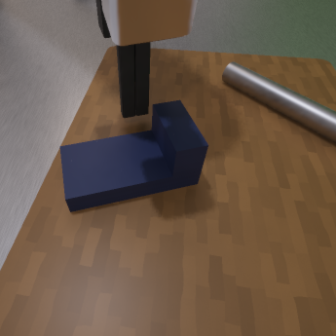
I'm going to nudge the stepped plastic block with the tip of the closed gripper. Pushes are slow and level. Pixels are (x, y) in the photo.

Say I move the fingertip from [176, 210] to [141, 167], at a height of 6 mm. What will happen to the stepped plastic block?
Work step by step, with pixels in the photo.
In the photo, it goes mostly up.
The center of mass is at [140, 157]. Projected to the push's height, it's at [140, 164].
The push's line passes through the center of mass.
Pushing up, through the center of mass, slides it with almost no turn.
Answer: It slides along with almost no turn.
